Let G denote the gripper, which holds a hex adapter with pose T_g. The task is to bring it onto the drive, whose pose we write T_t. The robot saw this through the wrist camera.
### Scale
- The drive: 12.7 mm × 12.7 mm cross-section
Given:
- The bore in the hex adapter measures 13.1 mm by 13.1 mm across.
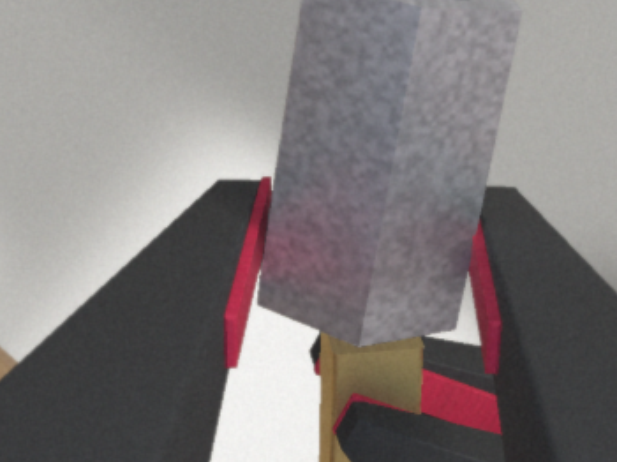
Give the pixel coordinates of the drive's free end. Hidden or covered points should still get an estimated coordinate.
[371, 328]
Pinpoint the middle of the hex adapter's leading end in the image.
[355, 292]
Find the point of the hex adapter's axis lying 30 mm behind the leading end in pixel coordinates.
[394, 73]
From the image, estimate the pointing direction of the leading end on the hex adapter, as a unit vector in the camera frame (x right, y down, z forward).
[-0.17, 0.95, 0.27]
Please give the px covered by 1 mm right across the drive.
7.1
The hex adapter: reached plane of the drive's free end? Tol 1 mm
no
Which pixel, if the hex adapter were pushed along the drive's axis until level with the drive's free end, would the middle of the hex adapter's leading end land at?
[353, 362]
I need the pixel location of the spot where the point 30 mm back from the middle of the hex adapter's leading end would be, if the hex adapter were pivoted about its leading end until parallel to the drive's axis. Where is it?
[361, 72]
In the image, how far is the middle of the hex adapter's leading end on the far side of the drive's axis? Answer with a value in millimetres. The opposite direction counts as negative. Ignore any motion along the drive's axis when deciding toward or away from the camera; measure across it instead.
-9.1
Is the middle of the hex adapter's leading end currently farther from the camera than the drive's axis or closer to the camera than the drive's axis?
closer
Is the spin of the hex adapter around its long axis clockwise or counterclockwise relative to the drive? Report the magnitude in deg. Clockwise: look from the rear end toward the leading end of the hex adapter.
clockwise, 8°
